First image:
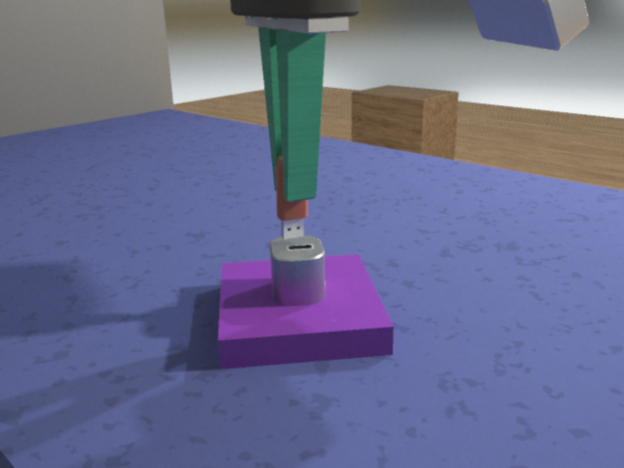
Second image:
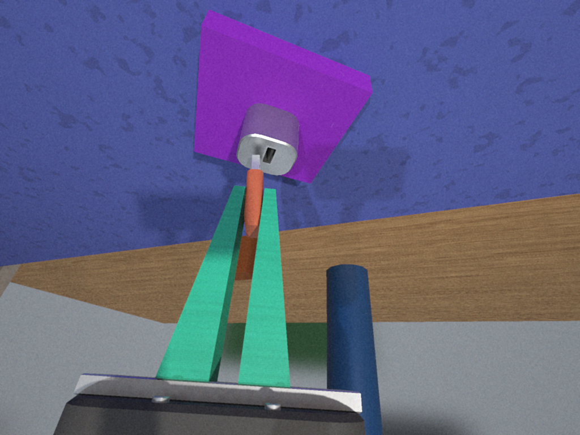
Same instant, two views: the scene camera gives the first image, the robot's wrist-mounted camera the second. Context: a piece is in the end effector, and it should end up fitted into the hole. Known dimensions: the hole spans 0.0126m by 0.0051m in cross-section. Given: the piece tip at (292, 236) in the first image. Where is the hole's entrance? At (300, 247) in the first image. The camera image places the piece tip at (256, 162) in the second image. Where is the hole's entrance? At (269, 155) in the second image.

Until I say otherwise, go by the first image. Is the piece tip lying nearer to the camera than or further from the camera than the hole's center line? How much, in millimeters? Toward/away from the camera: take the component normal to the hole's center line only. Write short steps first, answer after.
The first image: tip at (292, 236), hole at (300, 247)
The second image: tip at (256, 162), hole at (269, 155)
Let g be the gap along the axis, d the offset away from the first image's camera, and s the offset to the right in the first image
s ≈ -4.1 mm
In the first image it looks 6.1 mm out along the axis: 0.92 g + 0.39 d = 6.1
In the second image it looks -6.7 mm across the axis (right is positive): -0.97 d + 0.25 s = -6.7
Solving: g = 4.2 mm, d = 5.9 mm
Answer: further, 5.9 mm
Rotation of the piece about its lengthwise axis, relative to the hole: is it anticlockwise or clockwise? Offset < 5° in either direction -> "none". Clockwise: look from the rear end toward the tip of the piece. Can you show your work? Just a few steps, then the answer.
Across its tip, its midline runs from (282, 238) to (302, 234)
Matched to the hole, that would run from (281, 236) to (303, 235)
So it's rolled about 15° anticlockwise
Answer: anticlockwise
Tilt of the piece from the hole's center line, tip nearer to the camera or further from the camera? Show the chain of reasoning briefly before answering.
If it were straight, the piece would be seen about 68° from end-on
It's seen about 64° from end-on
Its rear end leans 68 - 64 = 4° nearer to the camera, so its tip points further from the camera
Answer: further
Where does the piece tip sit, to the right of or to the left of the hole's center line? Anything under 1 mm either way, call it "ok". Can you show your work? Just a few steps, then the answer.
Tip at (292, 236), hole at (300, 247)
Gap along the axis ≈ 4.1 mm
Pushed straight in, it lands at (292, 243)
Its miss has a component of 7.4 px to the left
Scale that way ≈ 1.82 px/mm
Offset = 7.4 / 1.82 = 4.1 mm
Answer: left
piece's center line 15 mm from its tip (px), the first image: (292, 211)
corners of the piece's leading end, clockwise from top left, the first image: (280, 236), (301, 232), (304, 236), (283, 239)
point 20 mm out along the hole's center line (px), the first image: (299, 212)
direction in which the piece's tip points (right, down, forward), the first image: [0.00, 0.90, 0.44]
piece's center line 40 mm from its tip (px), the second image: (253, 221)
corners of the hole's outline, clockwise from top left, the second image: (267, 147), (276, 149), (270, 163), (262, 161)
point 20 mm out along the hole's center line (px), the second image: (265, 182)
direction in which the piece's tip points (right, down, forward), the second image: [-0.03, -0.86, 0.51]
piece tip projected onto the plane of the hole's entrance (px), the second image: (257, 156)
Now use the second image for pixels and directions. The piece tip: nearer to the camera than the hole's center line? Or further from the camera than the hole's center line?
further
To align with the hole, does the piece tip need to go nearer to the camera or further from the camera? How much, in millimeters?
nearer, 2.6 mm
